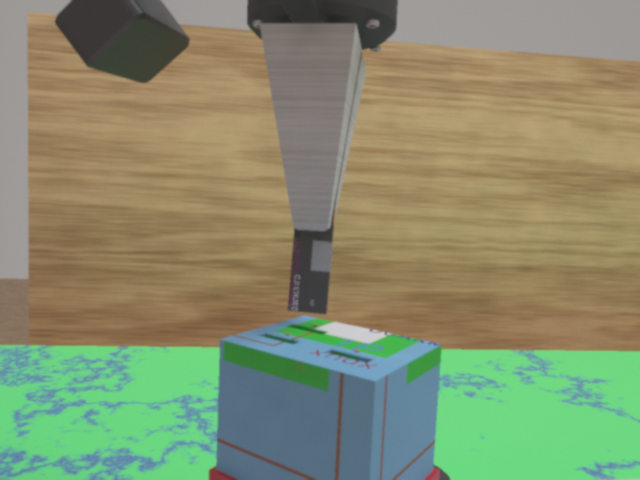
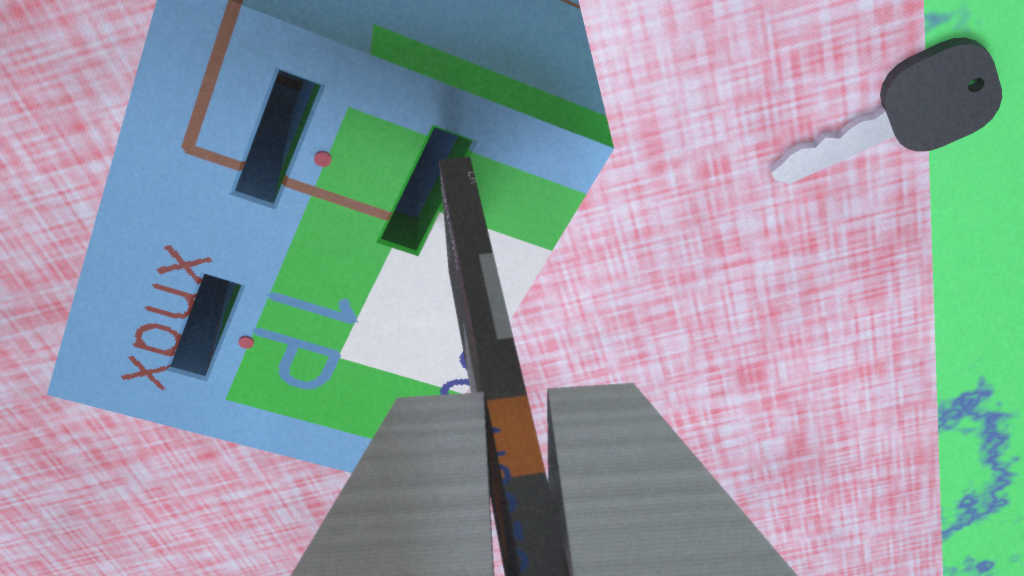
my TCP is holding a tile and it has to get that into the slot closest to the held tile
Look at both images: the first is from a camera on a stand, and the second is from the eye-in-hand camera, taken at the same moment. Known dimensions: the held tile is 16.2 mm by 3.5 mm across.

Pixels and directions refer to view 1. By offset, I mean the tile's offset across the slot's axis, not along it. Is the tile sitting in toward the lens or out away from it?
out

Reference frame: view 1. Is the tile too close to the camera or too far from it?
Too far

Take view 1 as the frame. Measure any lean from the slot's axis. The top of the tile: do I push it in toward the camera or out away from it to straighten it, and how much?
In toward the camera, 5.8 degrees

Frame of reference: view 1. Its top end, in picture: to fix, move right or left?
left

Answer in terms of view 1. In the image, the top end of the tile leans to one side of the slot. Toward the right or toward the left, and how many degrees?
Toward the right, 2.2°
